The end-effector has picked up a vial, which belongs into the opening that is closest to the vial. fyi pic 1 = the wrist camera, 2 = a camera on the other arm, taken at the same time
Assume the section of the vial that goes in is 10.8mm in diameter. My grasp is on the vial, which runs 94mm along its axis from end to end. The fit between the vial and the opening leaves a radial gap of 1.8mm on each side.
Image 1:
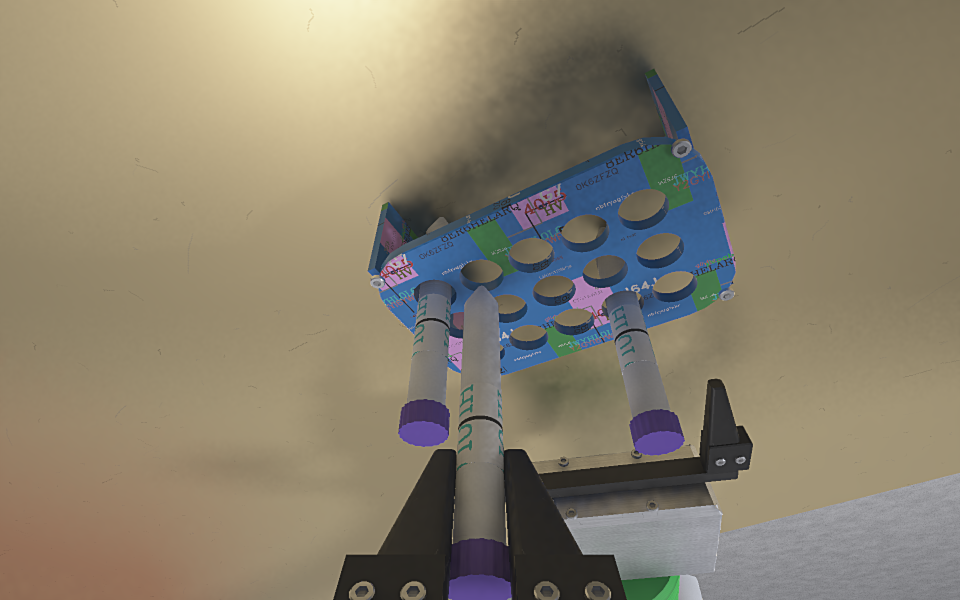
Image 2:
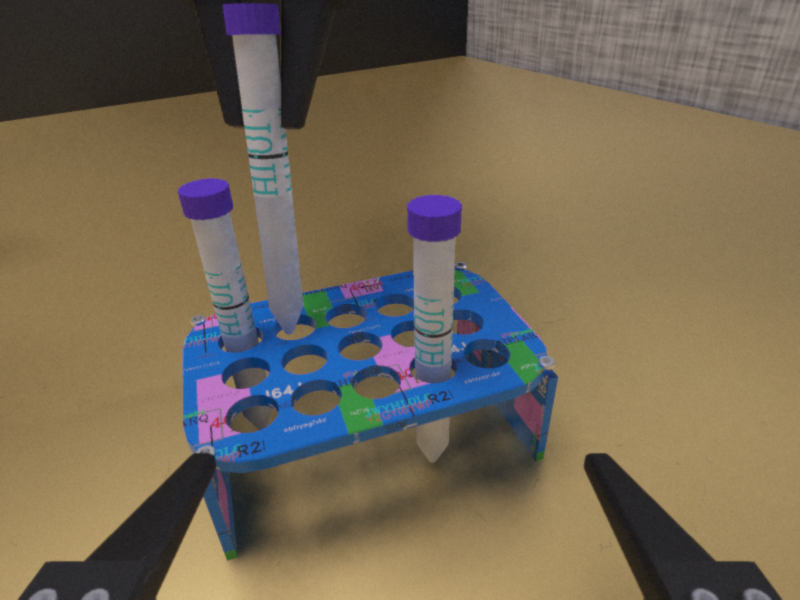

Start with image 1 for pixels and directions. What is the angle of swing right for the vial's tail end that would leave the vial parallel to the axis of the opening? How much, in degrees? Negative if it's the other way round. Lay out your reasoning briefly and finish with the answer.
Tip at (481, 288)
50 mm back along its center line: (480, 407)
If it were straight, that would be at (482, 423)
The difference has a component of 1.4 px left
At about 3.89 px/mm, that's 1.4 / 3.89 = 0.4 mm
Its tail end leans asin(0.4 / 50) = 0° that way
Answer: 0

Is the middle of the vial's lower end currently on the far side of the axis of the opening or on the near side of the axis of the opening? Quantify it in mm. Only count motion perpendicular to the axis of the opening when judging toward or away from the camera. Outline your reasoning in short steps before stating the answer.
Image 1: tip at (481, 288), opening at (481, 276)
Image 2: tip at (289, 332), opening at (294, 326)
Let g be the gap along the axis, d the offset away from image 1's camera, and s the offset to the right in image 1
s ≈ 0.0 mm
In image 1 it looks 4.1 mm out along the axis: 0.68 g + 0.73 d = 4.1
In image 2 it looks -1.5 mm out along the axis: 0.82 g - 0.53 d - 0.24 s = -1.5
Solving: g = 1.1 mm, d = 4.6 mm
Answer: Far side, 4.6 mm

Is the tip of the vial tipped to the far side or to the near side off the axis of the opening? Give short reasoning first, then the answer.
Tip at (481, 288)
50 mm back along its center line: (480, 407)
If it were straight, that would be at (482, 423)
The difference has a component of 14.0 px to the near side
At about 2.09 px/mm, that's 14.0 / 2.09 = 6.7 mm
Its tail end leans asin(6.7 / 50) = 8° that way, so its tip points to the far side
Answer: Far side
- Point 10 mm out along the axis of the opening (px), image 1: (481, 298)
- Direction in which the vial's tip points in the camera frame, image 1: [0.01, -0.62, 0.79]
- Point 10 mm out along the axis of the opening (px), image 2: (290, 302)
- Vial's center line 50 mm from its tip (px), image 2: (271, 179)
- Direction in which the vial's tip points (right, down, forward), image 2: [0.01, 0.90, 0.44]
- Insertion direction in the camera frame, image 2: [0.03, 0.83, 0.56]
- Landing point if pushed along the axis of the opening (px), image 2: (290, 335)
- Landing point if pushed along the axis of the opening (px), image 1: (481, 286)
